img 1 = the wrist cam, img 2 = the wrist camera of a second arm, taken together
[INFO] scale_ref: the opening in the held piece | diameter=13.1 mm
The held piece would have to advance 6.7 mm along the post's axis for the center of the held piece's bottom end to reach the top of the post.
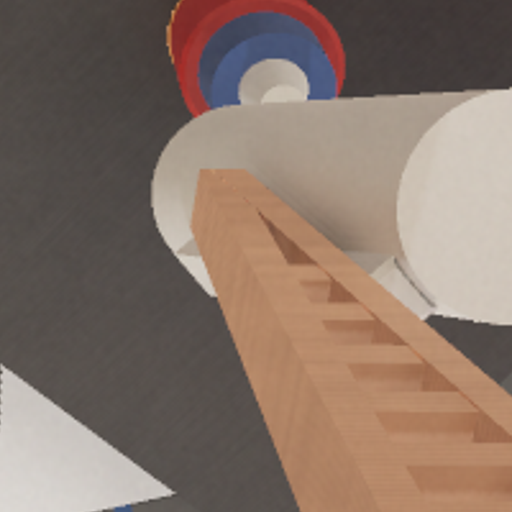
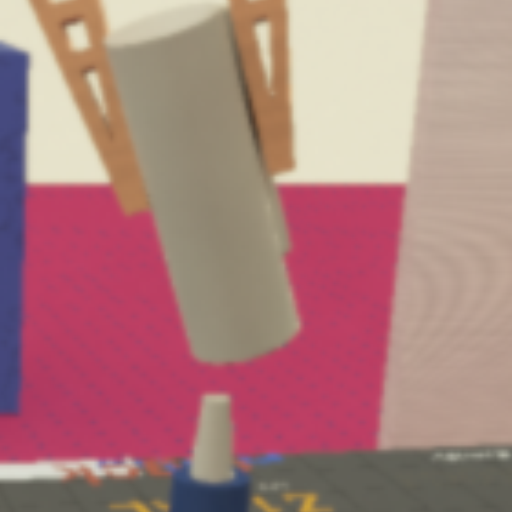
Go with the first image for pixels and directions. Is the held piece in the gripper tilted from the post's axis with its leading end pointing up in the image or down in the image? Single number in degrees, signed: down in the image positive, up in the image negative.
9
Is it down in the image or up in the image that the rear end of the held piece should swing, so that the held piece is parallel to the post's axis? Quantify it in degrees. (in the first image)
down, 9°
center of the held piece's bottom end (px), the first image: (238, 192)
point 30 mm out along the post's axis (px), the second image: (233, 175)
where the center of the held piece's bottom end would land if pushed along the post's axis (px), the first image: (234, 180)
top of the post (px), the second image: (217, 397)
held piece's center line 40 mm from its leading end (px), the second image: (170, 57)
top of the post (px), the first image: (282, 105)
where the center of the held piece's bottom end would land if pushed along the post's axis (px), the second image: (242, 386)
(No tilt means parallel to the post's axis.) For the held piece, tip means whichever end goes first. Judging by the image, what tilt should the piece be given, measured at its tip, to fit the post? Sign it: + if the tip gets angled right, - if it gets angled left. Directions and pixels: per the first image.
18°
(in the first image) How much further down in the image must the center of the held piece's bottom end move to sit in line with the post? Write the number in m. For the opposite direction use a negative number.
-0.007
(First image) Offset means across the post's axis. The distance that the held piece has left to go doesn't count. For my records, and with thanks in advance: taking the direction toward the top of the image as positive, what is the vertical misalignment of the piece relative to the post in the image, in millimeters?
-7 mm
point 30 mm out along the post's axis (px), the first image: (313, 156)
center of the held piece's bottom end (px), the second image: (246, 339)
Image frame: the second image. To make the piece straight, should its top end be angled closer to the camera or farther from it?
It should be angled farther from the camera.
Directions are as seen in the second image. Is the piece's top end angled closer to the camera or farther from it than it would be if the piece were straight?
It's angled closer to the camera.
